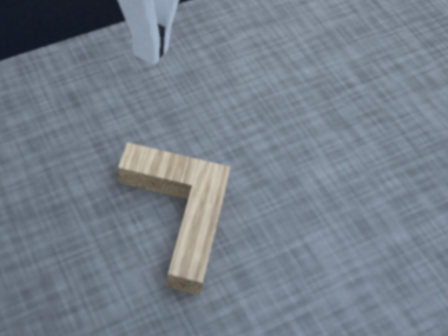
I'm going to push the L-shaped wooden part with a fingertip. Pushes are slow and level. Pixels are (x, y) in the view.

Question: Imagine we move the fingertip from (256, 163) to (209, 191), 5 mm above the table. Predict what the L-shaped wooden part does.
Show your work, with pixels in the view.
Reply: In the view, it goes mostly left.
The center of mass is at (184, 204).
The push's line passes through the center of mass.
Pushing left, through the center of mass, slides it with almost no turn.
Answer: It slides along with almost no turn.
